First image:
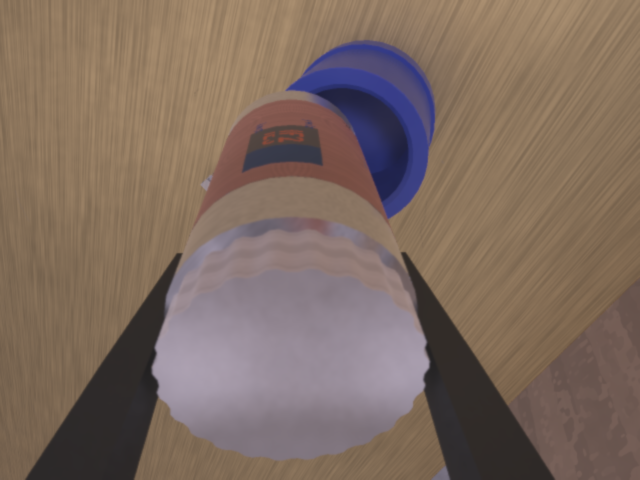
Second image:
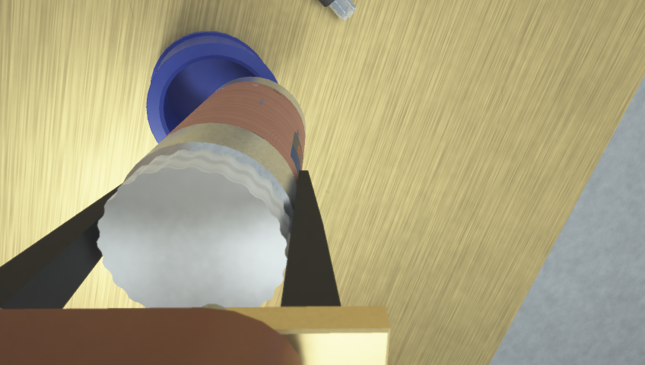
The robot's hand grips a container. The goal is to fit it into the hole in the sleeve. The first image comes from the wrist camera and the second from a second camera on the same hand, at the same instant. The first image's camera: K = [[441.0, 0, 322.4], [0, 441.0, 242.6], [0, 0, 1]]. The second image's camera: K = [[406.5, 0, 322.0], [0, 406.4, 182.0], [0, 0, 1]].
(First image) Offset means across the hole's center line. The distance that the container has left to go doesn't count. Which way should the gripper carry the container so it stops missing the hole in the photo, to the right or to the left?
It should carry it to the right.
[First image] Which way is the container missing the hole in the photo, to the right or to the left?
It's missing it to the left.
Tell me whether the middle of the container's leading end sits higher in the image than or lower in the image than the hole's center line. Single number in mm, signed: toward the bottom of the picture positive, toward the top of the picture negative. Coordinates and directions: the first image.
-5.1
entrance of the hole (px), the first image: [342, 156]
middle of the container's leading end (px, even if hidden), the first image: [292, 157]
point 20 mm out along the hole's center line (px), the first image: [333, 174]
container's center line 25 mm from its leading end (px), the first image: [293, 182]
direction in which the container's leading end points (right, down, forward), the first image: [-0.06, -0.53, 0.85]
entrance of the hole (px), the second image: [218, 112]
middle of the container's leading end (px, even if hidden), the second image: [255, 127]
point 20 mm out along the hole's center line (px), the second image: [221, 122]
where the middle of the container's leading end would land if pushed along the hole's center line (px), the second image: [250, 118]
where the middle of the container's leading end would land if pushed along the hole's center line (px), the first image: [305, 141]
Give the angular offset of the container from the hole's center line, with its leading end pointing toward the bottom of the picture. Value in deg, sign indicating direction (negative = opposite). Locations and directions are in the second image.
-1
